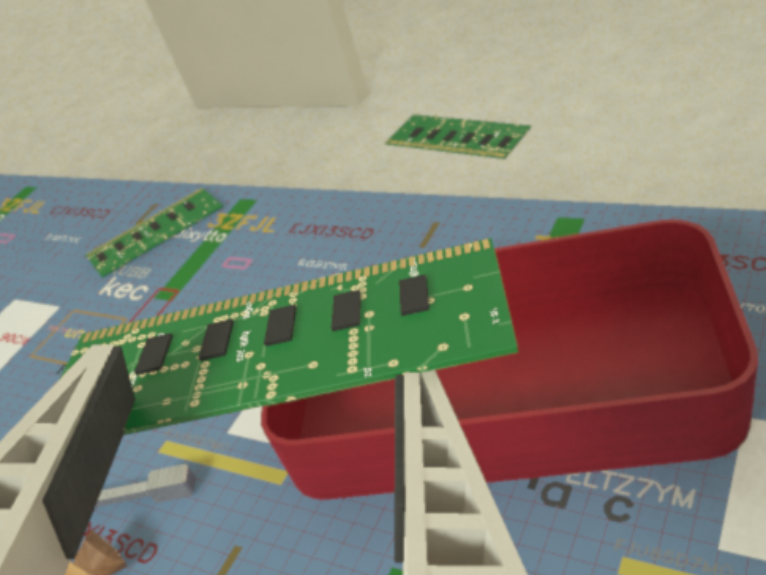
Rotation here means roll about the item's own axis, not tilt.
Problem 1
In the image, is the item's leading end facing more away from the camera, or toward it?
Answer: Away
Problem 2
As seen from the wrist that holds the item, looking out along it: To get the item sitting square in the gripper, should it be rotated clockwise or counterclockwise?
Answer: Clockwise
